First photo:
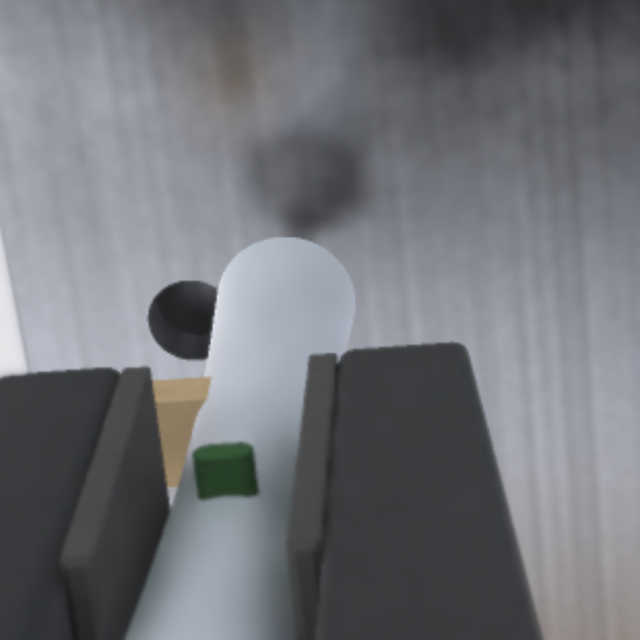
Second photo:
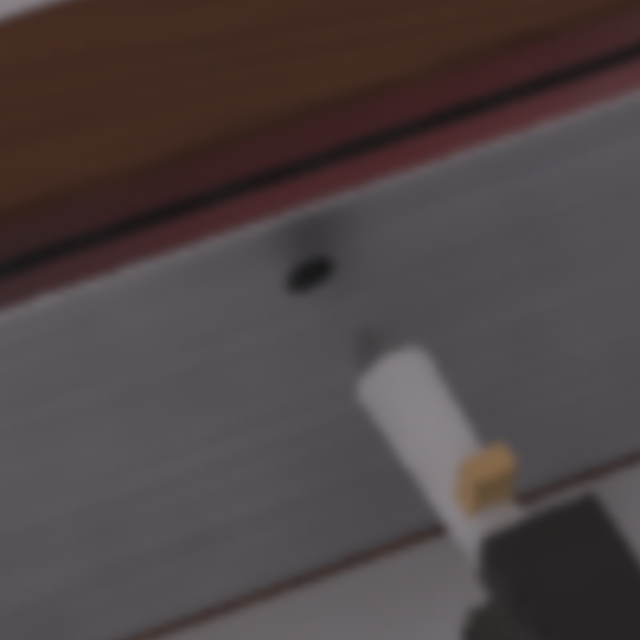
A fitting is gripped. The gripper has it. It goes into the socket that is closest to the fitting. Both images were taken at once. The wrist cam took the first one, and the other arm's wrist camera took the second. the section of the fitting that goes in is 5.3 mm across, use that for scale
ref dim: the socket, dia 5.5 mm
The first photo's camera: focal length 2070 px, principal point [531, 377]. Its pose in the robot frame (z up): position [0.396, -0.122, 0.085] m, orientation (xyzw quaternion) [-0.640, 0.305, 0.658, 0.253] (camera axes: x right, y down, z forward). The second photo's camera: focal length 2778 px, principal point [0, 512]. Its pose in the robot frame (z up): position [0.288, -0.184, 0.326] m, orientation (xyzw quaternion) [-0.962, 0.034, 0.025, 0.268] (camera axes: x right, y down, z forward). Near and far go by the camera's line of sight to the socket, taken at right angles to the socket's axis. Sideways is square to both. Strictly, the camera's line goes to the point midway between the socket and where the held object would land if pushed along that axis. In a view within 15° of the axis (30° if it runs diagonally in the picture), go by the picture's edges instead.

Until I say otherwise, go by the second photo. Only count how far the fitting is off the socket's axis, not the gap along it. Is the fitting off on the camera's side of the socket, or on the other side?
the other side
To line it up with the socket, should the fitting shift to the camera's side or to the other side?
the camera's side
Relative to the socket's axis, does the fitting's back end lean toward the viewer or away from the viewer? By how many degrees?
away, 1°
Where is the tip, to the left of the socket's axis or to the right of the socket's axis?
right
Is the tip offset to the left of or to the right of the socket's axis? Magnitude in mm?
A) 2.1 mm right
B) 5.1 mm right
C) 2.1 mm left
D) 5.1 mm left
A
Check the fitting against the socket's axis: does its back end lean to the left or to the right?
right
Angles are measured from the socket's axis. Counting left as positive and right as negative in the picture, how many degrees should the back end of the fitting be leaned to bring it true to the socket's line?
3°
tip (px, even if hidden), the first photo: [293, 267]
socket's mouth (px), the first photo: [192, 320]
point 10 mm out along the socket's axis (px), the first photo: [173, 392]
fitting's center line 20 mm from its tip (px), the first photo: [267, 398]
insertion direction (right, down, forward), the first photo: [-0.04, -0.44, 0.90]
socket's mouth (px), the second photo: [309, 276]
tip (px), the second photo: [363, 329]
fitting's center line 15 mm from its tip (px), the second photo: [436, 444]
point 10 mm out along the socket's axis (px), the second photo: [351, 354]
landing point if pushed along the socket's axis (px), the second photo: [348, 302]
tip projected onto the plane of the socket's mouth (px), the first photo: [297, 244]
